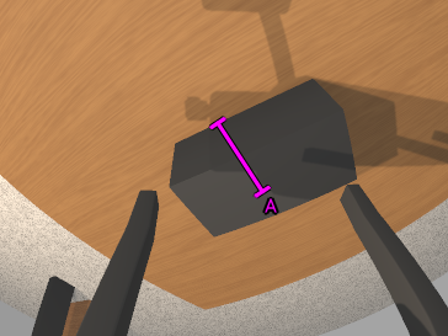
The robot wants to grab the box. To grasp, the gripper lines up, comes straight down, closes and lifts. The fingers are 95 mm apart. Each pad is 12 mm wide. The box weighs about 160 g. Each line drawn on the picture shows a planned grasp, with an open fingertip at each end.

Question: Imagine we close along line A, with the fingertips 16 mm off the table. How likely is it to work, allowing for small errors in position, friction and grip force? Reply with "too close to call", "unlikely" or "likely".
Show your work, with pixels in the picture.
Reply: Open fingertips: (217, 123) and (262, 191)
Way in: clear.
The fingers overlap it by 44 mm from their tips.
Width at the pads: 75 mm
Once gripped, the pads press on it head-on.
Weight: about 160 g
Center of mass: (264, 161), 19 mm horizontally from the middle of where it's gripped
The pads can hold that.
Answer: likely
